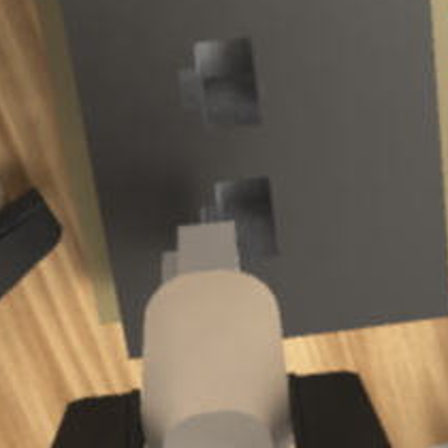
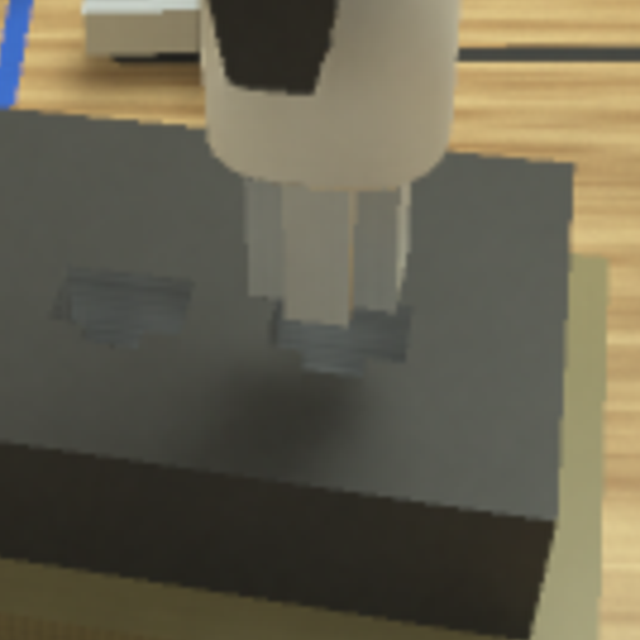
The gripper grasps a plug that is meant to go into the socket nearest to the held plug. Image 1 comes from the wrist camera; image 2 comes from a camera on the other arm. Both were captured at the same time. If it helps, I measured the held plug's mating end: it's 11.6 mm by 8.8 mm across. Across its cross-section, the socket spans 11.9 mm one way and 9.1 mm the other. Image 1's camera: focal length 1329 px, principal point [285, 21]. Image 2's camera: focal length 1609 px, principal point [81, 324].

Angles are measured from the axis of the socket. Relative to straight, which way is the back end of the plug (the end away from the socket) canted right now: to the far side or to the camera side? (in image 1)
Camera side
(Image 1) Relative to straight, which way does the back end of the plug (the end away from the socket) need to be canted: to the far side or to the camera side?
Far side
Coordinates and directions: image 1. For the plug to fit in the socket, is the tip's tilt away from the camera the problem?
Yes
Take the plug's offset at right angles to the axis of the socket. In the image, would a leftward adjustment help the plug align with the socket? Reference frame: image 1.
No
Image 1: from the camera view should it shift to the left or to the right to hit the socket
to the right
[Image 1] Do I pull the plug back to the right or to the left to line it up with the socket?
right
